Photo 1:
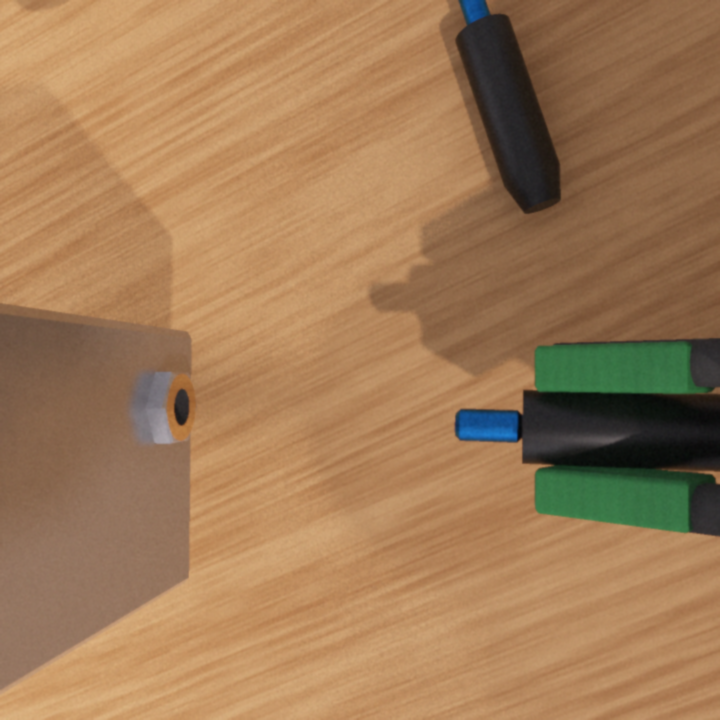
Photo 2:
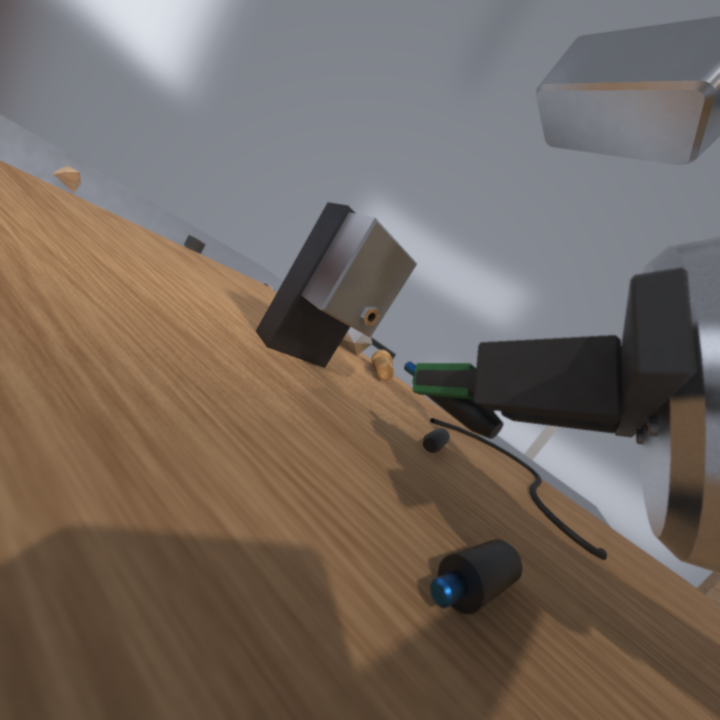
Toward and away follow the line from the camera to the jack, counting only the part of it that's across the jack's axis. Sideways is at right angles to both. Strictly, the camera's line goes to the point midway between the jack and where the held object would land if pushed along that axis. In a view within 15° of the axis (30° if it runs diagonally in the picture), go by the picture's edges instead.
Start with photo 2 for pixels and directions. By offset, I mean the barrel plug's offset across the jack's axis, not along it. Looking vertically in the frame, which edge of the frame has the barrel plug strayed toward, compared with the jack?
The bottom edge
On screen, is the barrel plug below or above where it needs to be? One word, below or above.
below
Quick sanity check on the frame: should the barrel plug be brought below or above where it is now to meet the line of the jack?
Above
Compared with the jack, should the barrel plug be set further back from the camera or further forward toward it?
Further back
